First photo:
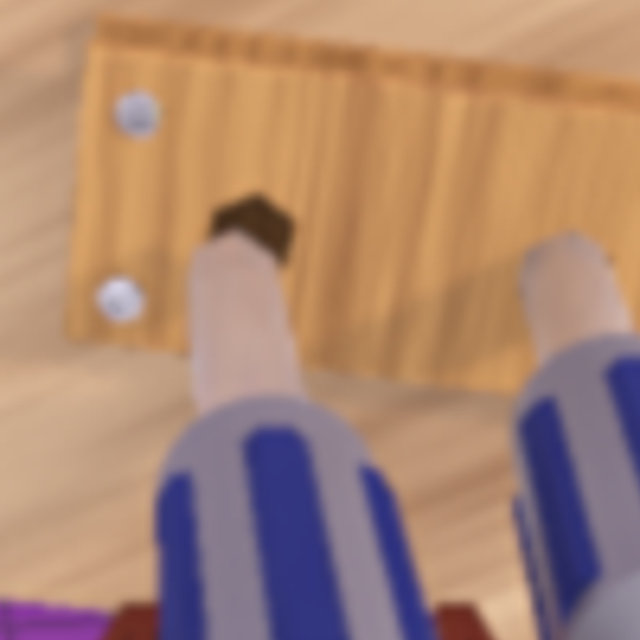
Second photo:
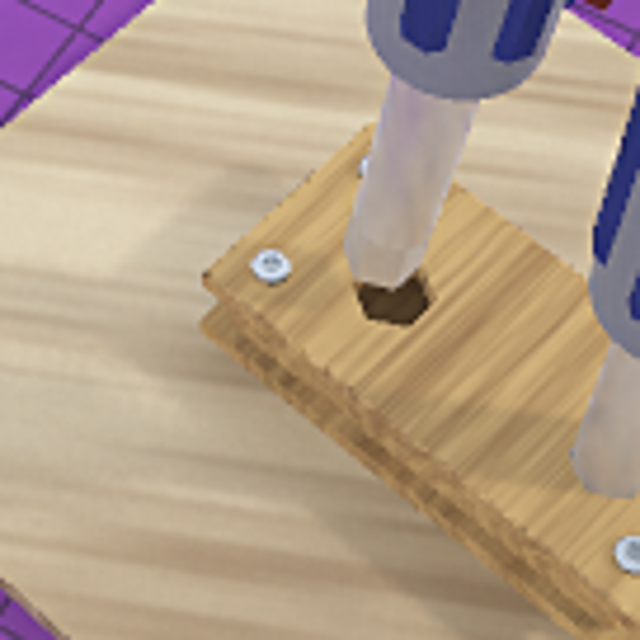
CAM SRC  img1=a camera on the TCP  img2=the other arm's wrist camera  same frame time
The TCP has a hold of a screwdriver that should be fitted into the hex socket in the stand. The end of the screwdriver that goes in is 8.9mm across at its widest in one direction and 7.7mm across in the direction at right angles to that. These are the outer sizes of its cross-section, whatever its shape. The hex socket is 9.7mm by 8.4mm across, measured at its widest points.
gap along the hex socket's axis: 6.8 mm
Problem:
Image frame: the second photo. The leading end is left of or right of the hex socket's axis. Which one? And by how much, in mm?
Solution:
left, 2.1 mm
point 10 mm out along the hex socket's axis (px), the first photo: (249, 276)
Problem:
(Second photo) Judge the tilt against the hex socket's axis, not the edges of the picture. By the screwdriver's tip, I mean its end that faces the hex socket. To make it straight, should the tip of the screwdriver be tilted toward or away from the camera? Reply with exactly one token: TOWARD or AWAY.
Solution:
TOWARD
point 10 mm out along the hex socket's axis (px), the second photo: (402, 244)
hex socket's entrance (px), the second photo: (394, 292)
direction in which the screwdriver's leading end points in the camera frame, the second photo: [-0.03, 0.44, 0.90]
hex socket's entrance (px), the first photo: (251, 239)
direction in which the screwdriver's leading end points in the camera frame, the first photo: [-0.05, -0.53, 0.85]
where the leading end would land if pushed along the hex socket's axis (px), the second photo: (375, 289)
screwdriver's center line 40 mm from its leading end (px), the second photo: (446, 55)
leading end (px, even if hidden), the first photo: (230, 273)
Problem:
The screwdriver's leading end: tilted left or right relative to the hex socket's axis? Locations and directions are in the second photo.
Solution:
left
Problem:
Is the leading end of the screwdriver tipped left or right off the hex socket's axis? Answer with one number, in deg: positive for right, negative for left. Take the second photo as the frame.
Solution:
-4
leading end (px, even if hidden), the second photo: (380, 257)
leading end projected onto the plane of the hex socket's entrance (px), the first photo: (232, 248)
